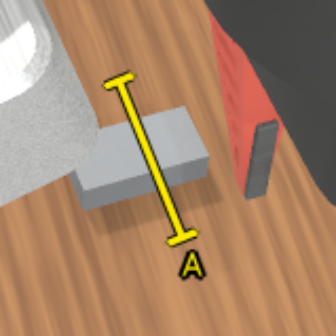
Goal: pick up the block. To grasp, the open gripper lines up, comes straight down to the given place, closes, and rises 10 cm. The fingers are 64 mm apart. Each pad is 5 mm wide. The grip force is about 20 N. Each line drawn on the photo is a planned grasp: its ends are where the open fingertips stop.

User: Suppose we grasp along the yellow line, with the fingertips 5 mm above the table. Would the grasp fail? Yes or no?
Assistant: No
